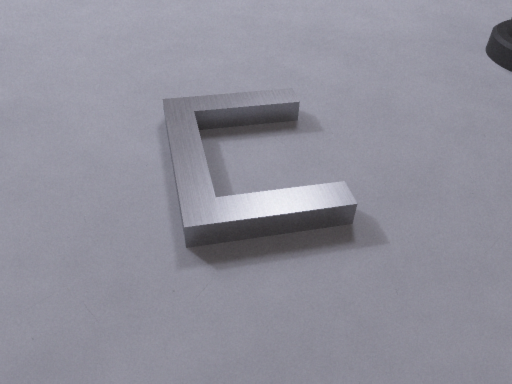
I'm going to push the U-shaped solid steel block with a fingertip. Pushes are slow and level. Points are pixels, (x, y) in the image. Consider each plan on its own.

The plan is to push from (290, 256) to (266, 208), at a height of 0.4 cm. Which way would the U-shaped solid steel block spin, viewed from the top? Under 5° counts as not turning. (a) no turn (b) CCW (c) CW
a

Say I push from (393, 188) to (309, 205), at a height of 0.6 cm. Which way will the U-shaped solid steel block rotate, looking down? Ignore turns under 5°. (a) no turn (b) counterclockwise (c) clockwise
c

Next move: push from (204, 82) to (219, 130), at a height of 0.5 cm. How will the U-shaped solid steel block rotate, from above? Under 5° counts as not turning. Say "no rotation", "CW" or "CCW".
no rotation
